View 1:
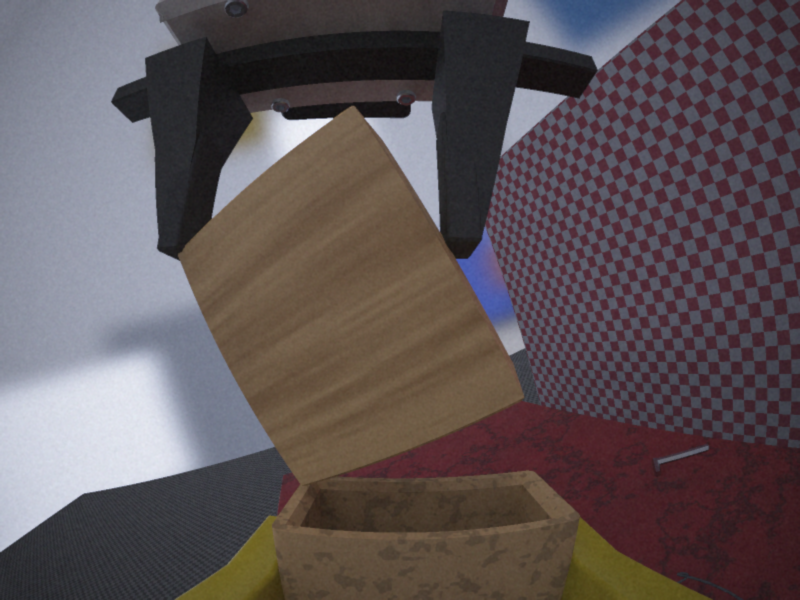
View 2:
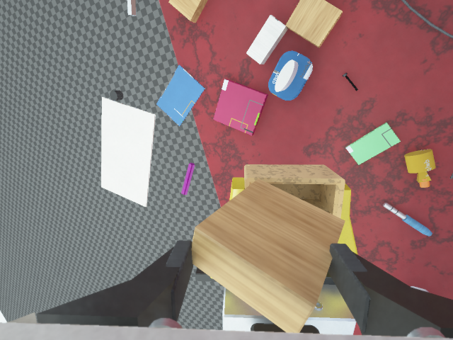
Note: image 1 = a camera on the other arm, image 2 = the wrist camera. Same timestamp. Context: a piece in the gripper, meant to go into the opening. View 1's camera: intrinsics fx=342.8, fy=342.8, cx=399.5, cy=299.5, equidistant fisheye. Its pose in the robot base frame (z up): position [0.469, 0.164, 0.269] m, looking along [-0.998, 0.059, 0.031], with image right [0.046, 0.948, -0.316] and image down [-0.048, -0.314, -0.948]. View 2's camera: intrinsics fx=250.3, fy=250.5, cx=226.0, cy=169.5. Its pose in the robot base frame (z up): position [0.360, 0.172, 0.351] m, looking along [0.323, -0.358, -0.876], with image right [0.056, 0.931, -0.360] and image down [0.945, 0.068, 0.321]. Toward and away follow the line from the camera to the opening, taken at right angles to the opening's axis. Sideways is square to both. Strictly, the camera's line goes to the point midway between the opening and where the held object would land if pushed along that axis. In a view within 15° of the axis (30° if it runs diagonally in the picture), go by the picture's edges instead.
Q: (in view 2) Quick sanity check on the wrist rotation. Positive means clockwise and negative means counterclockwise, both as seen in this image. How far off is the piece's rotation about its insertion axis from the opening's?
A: 16.0°

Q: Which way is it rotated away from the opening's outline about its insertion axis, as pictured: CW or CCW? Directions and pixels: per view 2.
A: CW

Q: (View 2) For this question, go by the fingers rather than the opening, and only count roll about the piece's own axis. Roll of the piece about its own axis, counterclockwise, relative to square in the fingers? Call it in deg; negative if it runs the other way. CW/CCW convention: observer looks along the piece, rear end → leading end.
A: -14.6

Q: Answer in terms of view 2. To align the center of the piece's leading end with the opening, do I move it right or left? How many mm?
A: right, 2.3 mm

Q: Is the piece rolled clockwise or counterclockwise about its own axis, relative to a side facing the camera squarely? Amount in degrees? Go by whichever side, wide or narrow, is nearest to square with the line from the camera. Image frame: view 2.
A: counterclockwise, 11.2 degrees

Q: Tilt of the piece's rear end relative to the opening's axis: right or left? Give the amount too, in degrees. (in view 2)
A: left, 28.4 degrees

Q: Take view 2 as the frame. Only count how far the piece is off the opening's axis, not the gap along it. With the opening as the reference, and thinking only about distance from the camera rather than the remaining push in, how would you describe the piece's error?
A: Closer to the camera than the target

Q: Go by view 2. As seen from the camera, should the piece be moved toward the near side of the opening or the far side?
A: far
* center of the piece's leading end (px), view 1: (409, 432)
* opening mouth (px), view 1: (426, 503)
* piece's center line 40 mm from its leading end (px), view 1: (290, 222)
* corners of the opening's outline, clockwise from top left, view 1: (320, 482), (522, 477), (555, 513), (297, 521)
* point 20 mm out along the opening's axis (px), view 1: (427, 393)
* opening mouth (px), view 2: (293, 200)
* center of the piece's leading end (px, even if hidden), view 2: (293, 211)
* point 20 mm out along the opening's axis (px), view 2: (303, 219)
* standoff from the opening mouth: 13.3 mm
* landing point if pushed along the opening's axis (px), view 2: (287, 200)
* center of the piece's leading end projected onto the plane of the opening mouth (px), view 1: (409, 502)

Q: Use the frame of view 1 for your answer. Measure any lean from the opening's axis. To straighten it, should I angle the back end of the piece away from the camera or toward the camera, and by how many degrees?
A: Away from the camera, 7.4 degrees
